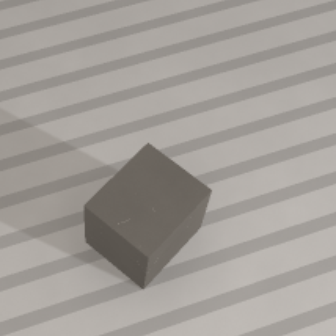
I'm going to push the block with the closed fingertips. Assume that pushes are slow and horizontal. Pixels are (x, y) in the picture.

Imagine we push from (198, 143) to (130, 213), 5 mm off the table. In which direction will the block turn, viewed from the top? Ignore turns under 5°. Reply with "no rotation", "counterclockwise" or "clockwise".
counterclockwise
